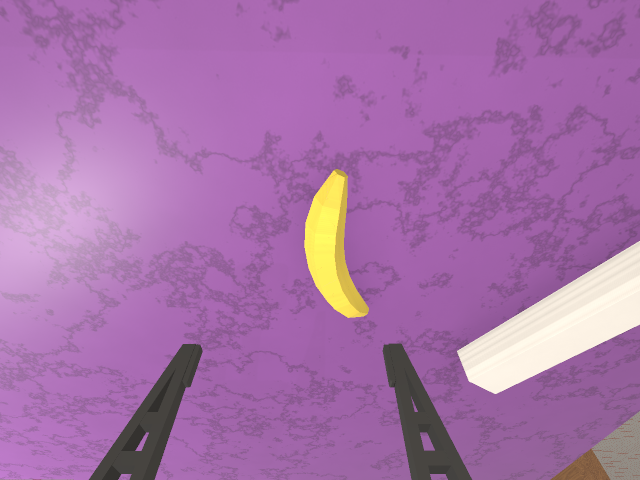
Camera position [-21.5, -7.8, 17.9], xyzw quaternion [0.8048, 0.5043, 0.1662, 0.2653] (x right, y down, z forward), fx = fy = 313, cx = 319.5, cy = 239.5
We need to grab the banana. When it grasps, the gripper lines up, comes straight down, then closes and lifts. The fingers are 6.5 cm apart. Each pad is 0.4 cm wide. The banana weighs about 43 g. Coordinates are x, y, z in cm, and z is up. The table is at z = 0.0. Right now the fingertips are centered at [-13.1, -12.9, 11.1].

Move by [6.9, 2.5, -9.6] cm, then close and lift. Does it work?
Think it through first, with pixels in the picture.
Open fingertips: [334, 272] and [426, 272]
Their height above the table: 1.5 cm
Way in: a finger hits the banana at [334, 277].
Answer: No

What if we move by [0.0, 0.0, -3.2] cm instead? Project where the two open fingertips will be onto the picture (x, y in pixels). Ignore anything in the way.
[223, 284] and [371, 284]

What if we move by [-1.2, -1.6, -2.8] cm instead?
[174, 283] and [327, 283]

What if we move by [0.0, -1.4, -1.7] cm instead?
[187, 319] and [343, 319]

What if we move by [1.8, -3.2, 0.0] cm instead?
[168, 390] and [324, 390]

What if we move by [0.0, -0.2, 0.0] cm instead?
[197, 348] and [377, 348]

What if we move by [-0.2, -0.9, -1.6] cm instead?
[194, 315] and [354, 315]

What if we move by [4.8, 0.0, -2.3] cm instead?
[277, 357] and [407, 357]

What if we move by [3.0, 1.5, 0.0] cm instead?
[280, 377] and [444, 377]
